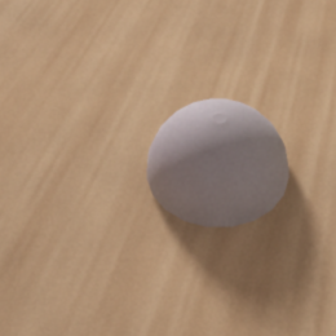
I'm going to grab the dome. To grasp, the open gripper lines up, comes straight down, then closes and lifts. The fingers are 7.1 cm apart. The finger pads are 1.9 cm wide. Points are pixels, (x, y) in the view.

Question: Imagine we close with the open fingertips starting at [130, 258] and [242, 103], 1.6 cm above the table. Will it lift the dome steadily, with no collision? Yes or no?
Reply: No
